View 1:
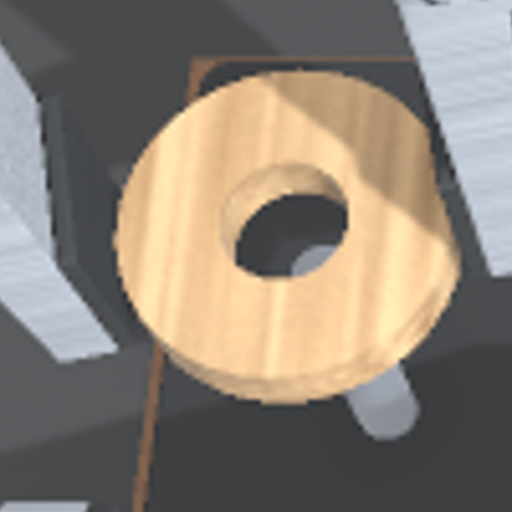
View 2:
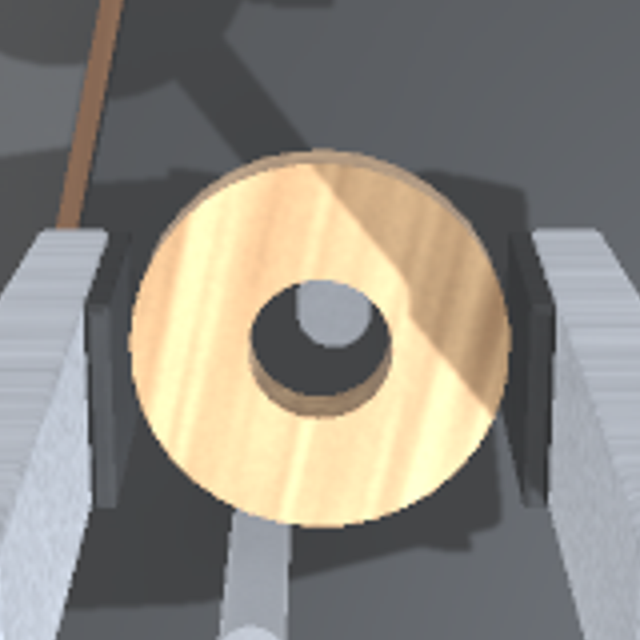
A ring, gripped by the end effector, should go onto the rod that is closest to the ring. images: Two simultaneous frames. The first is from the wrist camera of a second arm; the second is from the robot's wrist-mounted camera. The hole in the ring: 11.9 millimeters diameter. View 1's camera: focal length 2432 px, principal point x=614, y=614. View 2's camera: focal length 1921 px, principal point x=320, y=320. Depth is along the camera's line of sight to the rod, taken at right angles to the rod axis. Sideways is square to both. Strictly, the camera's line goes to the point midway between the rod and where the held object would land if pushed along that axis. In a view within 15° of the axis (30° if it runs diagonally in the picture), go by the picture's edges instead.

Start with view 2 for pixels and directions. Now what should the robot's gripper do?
It's lined up and straight, so guide it straight on.

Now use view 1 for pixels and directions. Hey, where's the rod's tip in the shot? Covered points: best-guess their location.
x=323, y=274

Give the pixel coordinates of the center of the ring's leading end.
x=297, y=249

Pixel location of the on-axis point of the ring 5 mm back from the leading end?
x=285, y=223

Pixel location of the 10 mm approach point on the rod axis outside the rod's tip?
x=299, y=224

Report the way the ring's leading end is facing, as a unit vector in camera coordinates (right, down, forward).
[0.10, 0.32, 0.94]

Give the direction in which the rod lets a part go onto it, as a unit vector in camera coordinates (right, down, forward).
[0.10, 0.32, 0.94]

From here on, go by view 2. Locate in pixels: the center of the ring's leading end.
x=320, y=330

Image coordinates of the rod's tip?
x=334, y=312

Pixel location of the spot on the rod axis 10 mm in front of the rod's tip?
x=335, y=346

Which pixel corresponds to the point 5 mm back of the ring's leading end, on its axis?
x=320, y=347

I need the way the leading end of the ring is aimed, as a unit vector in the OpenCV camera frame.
[0.00, -0.28, 0.96]

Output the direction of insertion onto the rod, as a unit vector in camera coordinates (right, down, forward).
[0.00, -0.28, 0.96]

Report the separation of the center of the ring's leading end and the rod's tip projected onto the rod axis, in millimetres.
5.5

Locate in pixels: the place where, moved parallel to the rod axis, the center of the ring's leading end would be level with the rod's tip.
x=320, y=311

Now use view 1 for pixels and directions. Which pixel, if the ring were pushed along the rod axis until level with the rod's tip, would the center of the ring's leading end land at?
x=310, y=276

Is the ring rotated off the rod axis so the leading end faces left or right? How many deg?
0°
